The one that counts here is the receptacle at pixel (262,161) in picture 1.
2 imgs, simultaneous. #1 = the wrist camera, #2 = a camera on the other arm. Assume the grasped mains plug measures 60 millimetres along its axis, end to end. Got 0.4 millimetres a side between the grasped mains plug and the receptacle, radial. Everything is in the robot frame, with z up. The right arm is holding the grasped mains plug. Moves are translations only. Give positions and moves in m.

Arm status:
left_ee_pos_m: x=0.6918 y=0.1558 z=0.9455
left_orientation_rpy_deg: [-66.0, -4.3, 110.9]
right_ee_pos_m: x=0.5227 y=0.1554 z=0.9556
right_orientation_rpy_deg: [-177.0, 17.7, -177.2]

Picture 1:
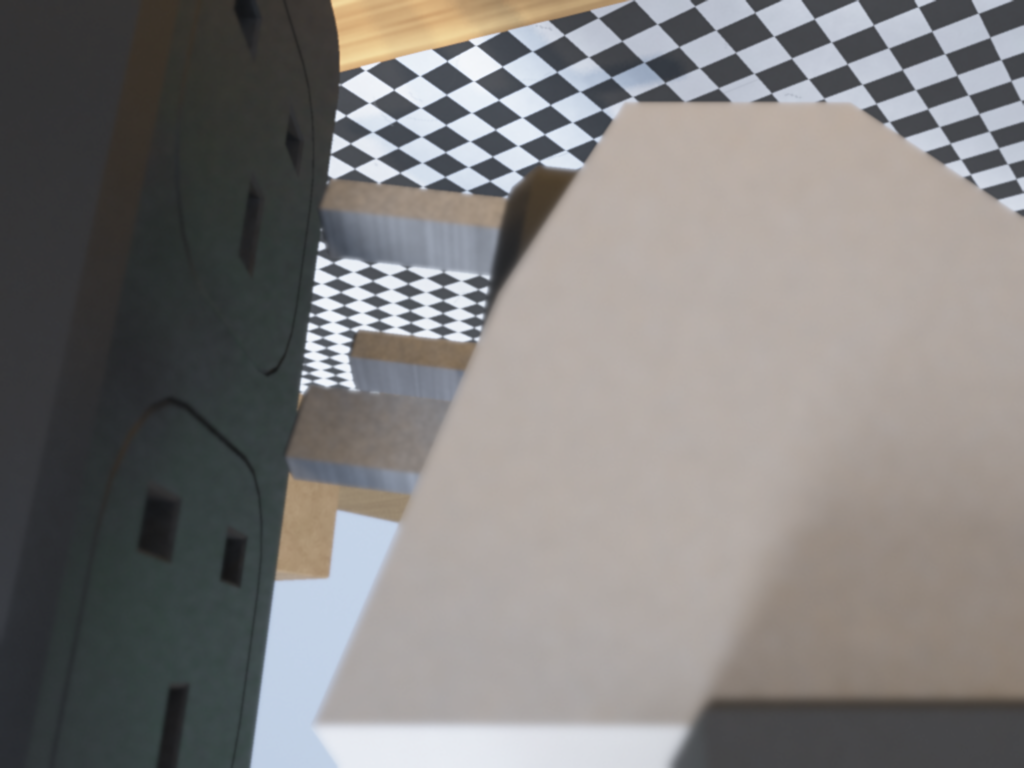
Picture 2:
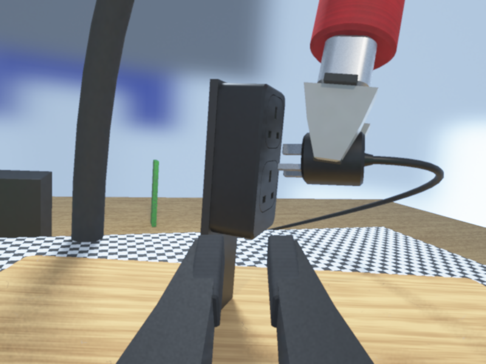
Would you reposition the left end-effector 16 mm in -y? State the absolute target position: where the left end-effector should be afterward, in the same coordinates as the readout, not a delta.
x=0.6918 y=0.1398 z=0.9455
